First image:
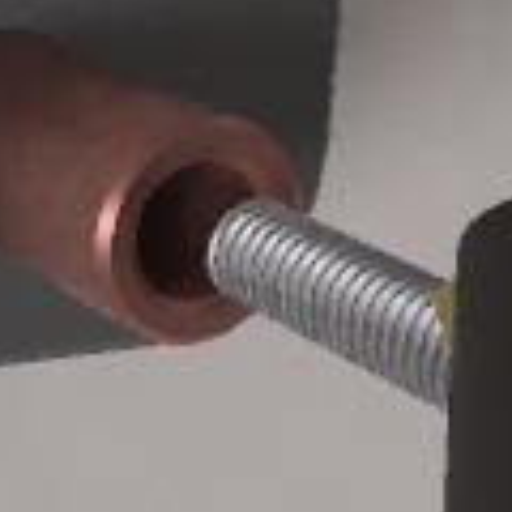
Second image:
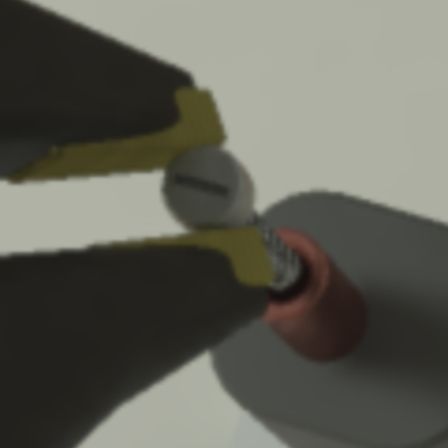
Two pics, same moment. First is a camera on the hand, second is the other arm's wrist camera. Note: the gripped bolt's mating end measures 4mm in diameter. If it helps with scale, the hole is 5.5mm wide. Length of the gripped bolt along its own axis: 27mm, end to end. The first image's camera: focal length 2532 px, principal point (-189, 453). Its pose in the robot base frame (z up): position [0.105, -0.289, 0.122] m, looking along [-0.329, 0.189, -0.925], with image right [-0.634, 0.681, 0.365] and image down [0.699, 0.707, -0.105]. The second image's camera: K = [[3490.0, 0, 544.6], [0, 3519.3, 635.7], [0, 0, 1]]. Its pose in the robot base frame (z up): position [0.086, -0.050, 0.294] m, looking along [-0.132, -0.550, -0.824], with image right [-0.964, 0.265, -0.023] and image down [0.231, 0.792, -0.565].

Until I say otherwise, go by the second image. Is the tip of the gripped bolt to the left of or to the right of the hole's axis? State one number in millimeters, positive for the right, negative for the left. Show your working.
Tip at (280, 267), hole at (281, 273)
Gap along the axis ≈ 2.2 mm
Pushed straight in, it lands at (286, 274)
Its miss has a component of 5.4 px to the right
Scale that way ≈ 10.2 px/mm
Offset = 5.4 / 10.2 = 0.5 mm
Answer: 0.5
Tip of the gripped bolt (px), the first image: (250, 248)
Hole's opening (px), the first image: (205, 234)
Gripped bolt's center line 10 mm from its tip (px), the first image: (413, 329)
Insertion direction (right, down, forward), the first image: [-0.40, -0.34, 0.85]
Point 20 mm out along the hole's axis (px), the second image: (223, 213)
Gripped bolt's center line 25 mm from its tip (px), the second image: (206, 190)
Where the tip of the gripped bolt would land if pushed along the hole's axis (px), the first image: (218, 232)
